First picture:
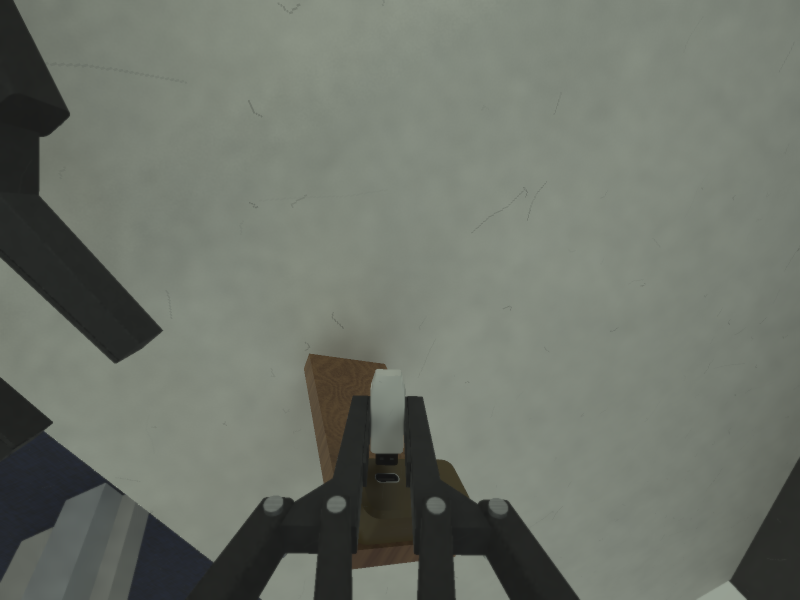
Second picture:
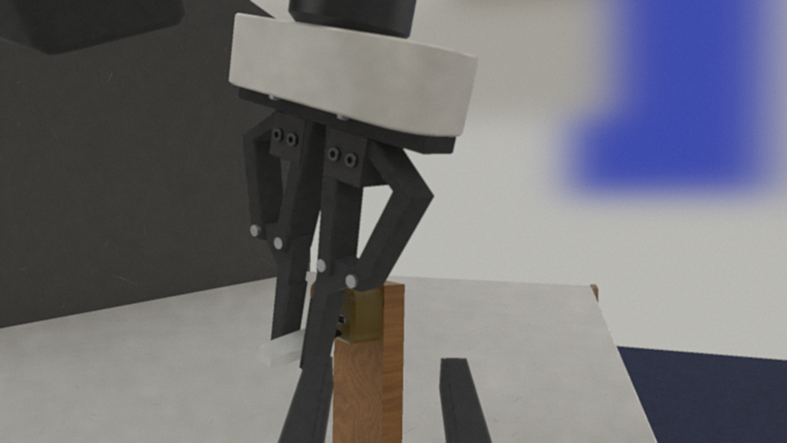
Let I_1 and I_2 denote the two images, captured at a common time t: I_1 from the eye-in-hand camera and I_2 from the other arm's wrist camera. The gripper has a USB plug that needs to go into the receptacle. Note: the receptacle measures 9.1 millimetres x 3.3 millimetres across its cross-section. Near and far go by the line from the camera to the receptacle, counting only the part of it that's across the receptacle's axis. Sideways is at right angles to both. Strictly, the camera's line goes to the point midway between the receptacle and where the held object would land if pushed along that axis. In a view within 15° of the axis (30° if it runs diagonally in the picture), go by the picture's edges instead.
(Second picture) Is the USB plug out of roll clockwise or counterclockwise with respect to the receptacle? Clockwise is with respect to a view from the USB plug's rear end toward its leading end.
Clockwise
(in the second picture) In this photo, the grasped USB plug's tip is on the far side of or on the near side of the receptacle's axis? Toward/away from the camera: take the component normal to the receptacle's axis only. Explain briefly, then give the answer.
The second picture: leading end at (335, 330), receptacle at (339, 318)
The first picture: leading end at (386, 463), receptacle at (387, 477)
Let g be the gap along the axis, d the offset away from the second picture's camera, and s the offset downward in the second picture
s ≈ 4.6 mm
In the second picture it looks 2.3 mm out along the axis: 0.89 g + 0.45 d = 2.3
In the first picture it looks -2.6 mm across the axis (right is positive): 0.61 d - 0.79 s = -2.6
Solving: g = 1.7 mm, d = 1.7 mm
Final answer: Far side
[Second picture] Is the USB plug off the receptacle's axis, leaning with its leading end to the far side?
Yes
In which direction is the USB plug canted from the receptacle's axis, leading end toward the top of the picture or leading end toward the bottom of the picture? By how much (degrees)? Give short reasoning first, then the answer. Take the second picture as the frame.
Leading end at (335, 330)
30 mm back along its center line: (281, 351)
If it were straight, that would be at (268, 337)
The difference has a component of 14.4 px toward the bottom of the picture
At about 2.56 px/mm, that's 14.4 / 2.56 = 5.6 mm
Its rear end leans asin(5.6 / 30) = 11° that way, so its leading end points toward the top of the picture
Final answer: Up, 11°
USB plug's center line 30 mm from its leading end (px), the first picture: (387, 395)
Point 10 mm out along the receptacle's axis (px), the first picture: (397, 457)
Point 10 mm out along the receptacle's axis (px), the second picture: (318, 320)
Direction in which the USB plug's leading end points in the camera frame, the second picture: [0.61, -0.11, 0.78]
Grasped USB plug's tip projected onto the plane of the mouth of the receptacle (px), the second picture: (338, 329)
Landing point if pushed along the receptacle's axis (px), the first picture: (385, 466)
